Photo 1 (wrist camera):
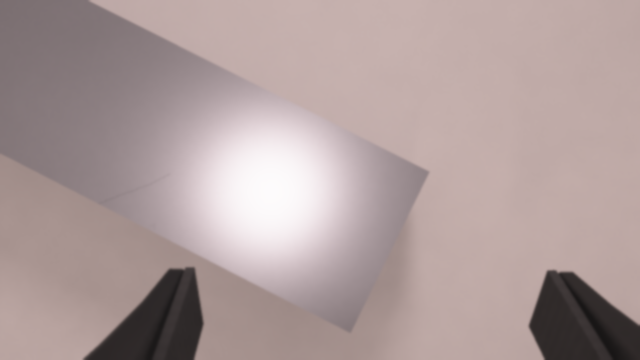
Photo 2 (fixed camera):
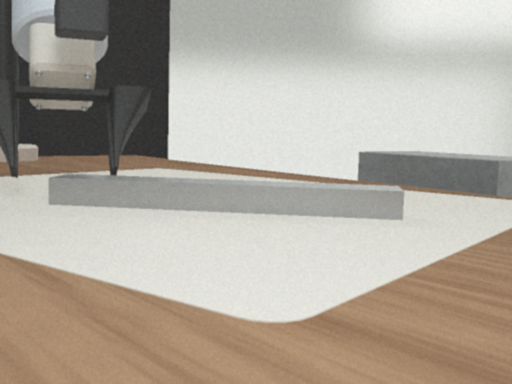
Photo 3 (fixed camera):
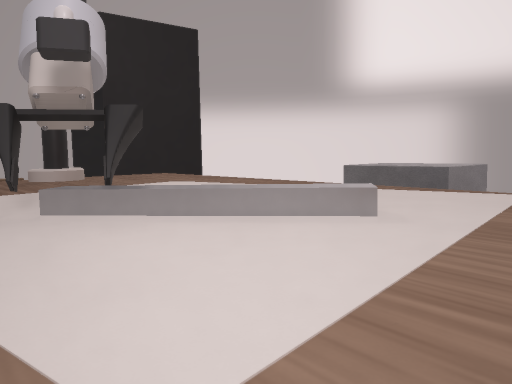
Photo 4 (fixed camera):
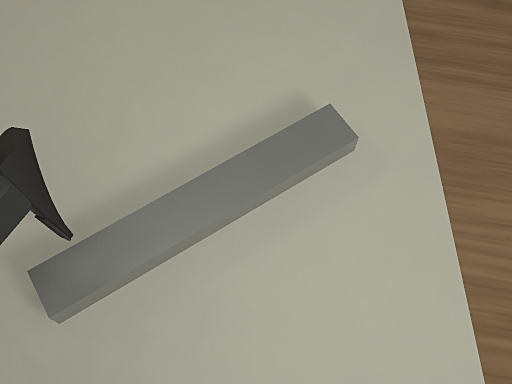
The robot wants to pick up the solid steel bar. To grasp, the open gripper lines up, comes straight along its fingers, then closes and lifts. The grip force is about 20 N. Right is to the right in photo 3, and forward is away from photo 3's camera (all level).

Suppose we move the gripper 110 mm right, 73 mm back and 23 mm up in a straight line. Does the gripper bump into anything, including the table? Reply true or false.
false
